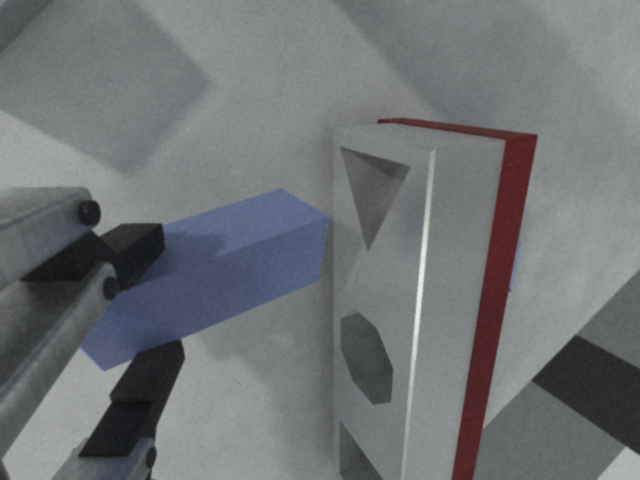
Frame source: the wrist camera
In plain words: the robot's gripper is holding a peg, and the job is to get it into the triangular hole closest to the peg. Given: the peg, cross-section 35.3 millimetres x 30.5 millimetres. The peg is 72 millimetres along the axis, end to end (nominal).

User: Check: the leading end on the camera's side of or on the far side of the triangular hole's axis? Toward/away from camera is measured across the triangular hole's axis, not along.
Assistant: far side

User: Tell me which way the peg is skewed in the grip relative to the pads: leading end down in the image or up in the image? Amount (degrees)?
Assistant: 9° up

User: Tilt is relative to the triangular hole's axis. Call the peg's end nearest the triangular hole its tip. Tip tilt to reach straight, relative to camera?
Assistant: 4° away from the camera.

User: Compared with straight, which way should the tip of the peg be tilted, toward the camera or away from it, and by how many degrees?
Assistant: Away from the camera, 4°

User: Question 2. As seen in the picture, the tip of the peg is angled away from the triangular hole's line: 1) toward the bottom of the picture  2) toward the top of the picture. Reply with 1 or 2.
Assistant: 2
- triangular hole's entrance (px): (369, 189)
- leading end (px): (309, 228)

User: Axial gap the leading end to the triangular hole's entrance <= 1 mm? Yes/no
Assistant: no
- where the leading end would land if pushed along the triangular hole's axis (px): (368, 217)
